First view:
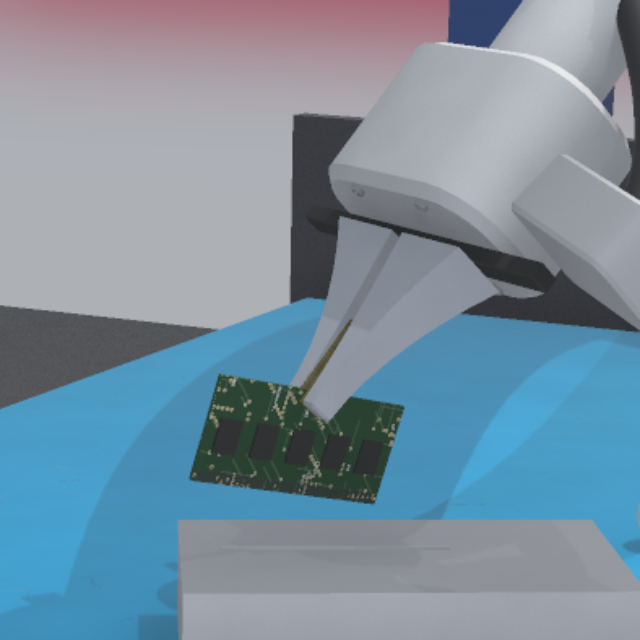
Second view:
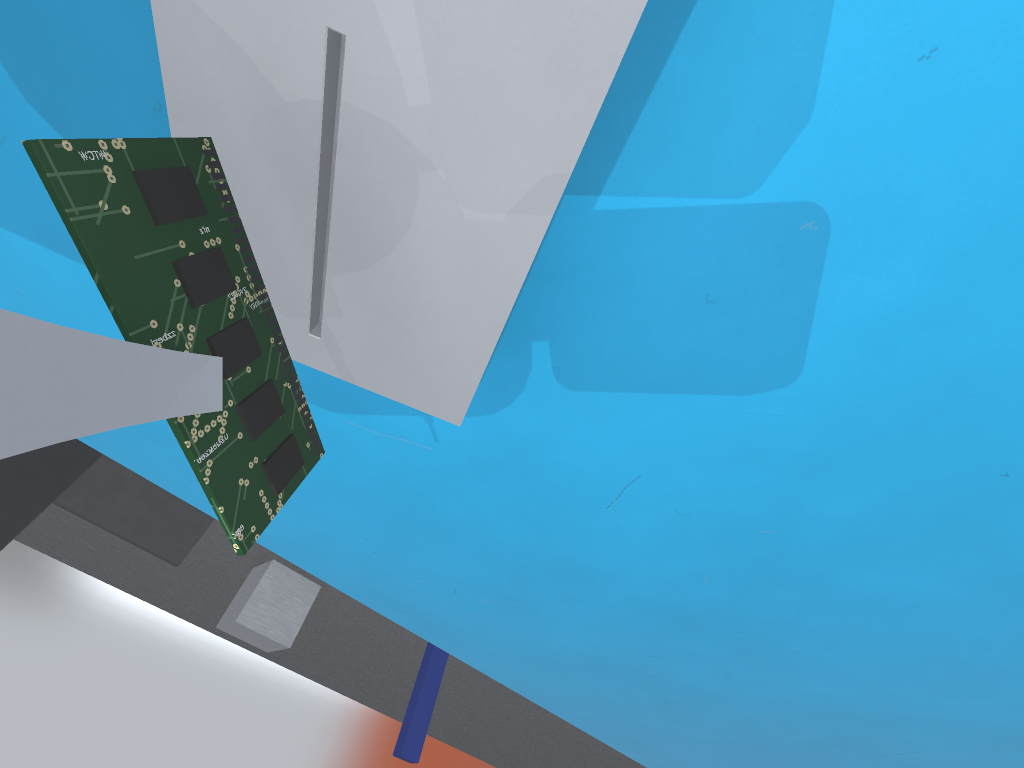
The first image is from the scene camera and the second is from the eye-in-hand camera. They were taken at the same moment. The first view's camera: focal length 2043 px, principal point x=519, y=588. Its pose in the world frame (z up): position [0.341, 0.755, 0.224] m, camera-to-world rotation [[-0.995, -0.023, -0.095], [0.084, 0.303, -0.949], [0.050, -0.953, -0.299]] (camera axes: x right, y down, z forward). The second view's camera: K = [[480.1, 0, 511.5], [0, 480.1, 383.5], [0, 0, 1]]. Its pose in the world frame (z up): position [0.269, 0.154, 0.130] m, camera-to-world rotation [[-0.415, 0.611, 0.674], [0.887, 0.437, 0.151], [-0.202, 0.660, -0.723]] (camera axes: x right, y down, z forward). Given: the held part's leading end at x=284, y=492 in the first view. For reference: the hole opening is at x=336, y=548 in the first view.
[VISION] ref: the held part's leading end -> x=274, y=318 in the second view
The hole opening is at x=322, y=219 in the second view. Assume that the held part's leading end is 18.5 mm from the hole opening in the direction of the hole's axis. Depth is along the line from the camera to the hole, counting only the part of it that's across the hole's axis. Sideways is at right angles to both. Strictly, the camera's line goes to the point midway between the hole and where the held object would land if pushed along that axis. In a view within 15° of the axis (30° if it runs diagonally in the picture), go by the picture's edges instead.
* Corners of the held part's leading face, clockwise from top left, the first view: x=192, y=479, x=368, y=502, x=370, y=504, x=195, y=481
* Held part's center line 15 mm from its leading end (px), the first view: x=298, y=448
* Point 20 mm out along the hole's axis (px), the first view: x=337, y=488
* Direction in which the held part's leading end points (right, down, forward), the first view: [-0.31, 0.92, 0.23]
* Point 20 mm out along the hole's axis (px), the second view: x=273, y=261
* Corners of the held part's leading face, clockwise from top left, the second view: x=207, y=146, x=215, y=145, x=323, y=447, x=318, y=447
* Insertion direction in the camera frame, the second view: [0.20, -0.66, 0.72]
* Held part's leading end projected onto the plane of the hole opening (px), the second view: x=315, y=277
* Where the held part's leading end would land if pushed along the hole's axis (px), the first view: x=283, y=547
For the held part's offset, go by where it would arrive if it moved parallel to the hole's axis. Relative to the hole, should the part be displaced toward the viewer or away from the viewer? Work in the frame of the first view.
Away from the viewer
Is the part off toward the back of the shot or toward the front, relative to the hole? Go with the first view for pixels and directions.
Toward the front
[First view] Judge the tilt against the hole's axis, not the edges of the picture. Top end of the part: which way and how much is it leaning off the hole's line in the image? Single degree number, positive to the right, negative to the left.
15°
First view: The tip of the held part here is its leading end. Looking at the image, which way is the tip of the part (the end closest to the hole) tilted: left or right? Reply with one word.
left
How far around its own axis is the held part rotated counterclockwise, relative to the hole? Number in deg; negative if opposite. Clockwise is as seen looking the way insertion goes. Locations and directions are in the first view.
29
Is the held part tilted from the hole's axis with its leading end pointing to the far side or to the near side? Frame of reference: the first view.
Near side
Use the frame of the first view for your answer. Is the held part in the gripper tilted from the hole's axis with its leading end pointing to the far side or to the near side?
Near side
